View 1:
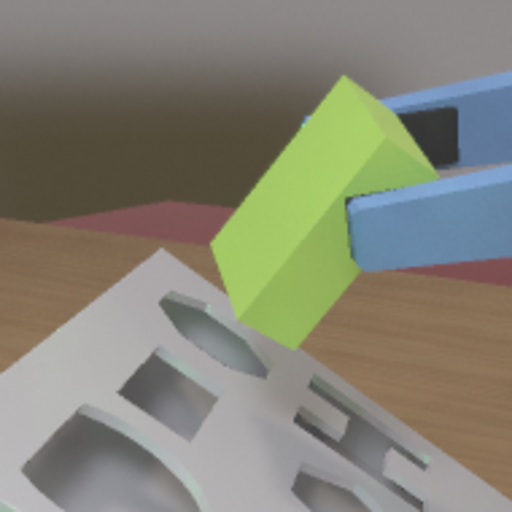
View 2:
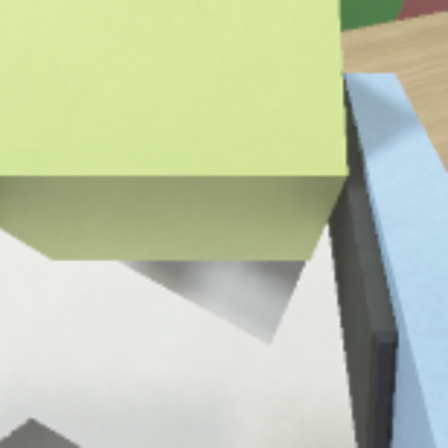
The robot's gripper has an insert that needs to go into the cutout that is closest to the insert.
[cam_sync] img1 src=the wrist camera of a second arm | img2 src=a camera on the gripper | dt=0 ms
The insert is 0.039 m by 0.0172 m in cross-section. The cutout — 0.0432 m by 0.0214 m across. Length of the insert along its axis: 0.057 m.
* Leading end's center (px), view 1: (251, 295)
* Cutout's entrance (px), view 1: (174, 391)
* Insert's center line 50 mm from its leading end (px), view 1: (371, 146)
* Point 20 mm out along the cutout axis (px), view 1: (217, 333)
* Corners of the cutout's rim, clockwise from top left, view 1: (159, 344), (224, 390), (190, 443), (115, 392)
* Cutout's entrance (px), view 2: (193, 233)
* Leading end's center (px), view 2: (183, 200)
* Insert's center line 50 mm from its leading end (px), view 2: (144, 104)
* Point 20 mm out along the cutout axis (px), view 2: (189, 212)
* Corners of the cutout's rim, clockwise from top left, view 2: (123, 132), (319, 233), (270, 345), (65, 232)
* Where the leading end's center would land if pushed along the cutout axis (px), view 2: (190, 237)
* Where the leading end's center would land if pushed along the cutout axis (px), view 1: (177, 393)
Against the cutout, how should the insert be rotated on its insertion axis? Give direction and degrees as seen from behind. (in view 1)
Clockwise 26°
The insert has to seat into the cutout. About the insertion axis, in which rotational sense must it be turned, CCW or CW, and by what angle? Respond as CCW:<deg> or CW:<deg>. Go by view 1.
CW:26
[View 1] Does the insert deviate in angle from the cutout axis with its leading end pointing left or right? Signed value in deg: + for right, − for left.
-2
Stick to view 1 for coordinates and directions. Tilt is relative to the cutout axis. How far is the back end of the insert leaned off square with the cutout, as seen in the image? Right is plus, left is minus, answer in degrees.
2°
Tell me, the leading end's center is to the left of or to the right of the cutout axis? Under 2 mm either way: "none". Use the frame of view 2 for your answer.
none
